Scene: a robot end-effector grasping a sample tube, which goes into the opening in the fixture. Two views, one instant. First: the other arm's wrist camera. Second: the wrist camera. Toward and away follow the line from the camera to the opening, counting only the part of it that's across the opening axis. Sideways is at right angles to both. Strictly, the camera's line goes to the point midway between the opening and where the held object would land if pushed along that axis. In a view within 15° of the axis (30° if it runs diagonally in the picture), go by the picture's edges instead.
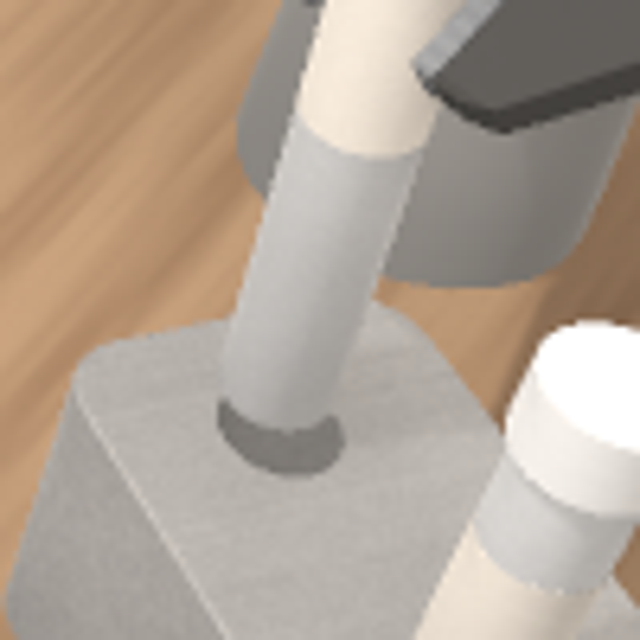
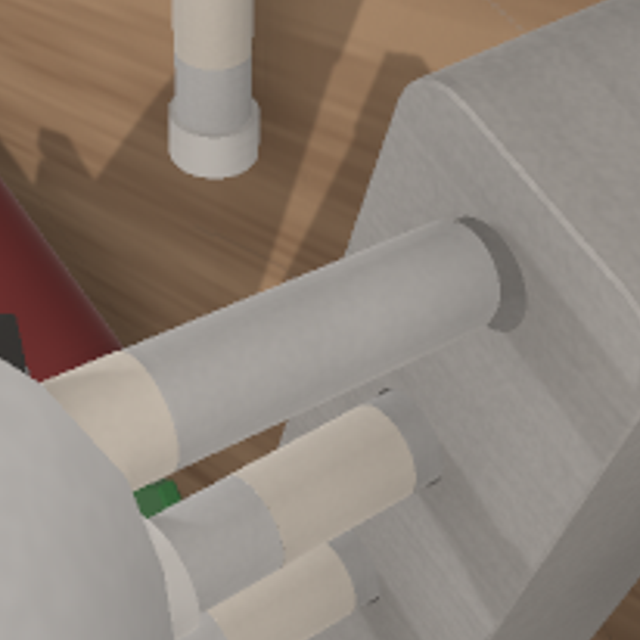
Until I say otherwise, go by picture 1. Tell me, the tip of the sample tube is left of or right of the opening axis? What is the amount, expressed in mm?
Left, 1.5 mm
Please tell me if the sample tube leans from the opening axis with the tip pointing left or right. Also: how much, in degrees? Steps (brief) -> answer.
Tip at (274, 391)
30 mm back along its center line: (361, 122)
If it were straight, that would be at (379, 127)
The difference has a component of 18.8 px left
At about 13.83 px/mm, that's 18.8 / 13.83 = 1.4 mm
Its back end leans asin(1.4 / 30) = 3° that way, so its tip points right
Final answer: Right, 3 degrees
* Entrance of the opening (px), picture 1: (280, 428)
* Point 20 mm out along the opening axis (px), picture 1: (347, 260)
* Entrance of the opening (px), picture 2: (484, 274)
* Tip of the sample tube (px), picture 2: (465, 271)
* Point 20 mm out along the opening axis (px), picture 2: (293, 371)
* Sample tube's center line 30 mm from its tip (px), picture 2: (153, 408)
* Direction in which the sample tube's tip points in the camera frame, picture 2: [0.78, -0.37, 0.51]
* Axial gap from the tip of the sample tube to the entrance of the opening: 2.6 mm
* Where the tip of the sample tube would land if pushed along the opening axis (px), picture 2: (489, 260)
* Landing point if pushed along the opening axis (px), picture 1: (266, 412)
